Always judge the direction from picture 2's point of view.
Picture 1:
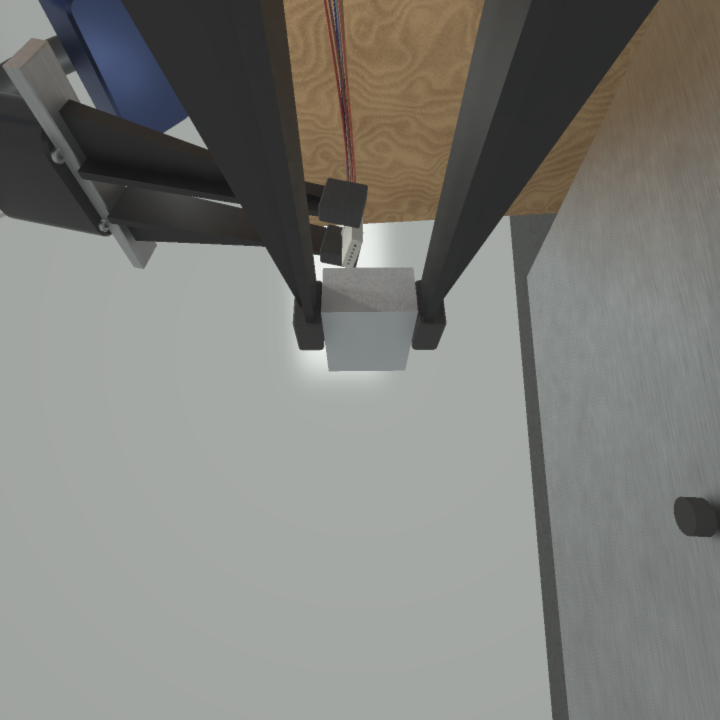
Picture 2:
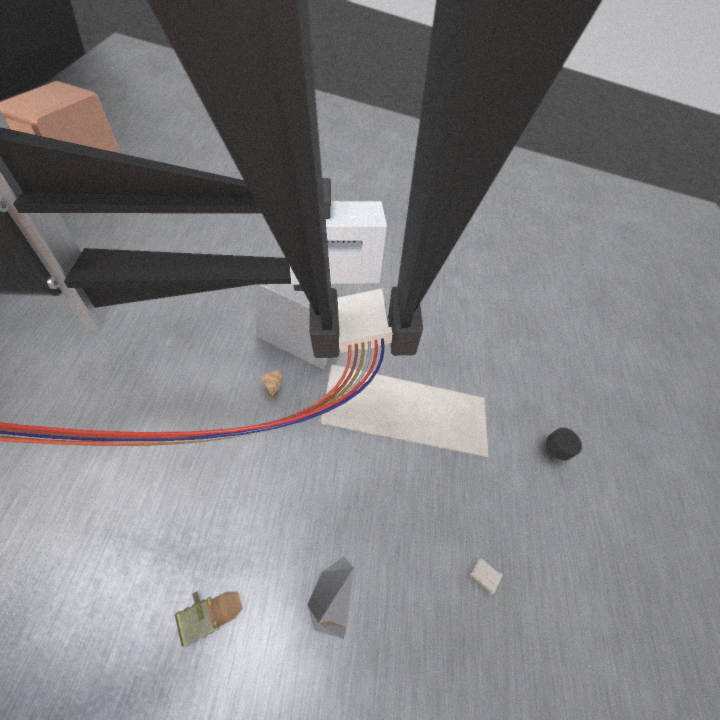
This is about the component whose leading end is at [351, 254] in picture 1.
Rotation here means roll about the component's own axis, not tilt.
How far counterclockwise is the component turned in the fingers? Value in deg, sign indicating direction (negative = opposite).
12

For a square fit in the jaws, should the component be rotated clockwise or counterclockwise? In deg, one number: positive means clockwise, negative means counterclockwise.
12

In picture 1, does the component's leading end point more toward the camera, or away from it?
toward
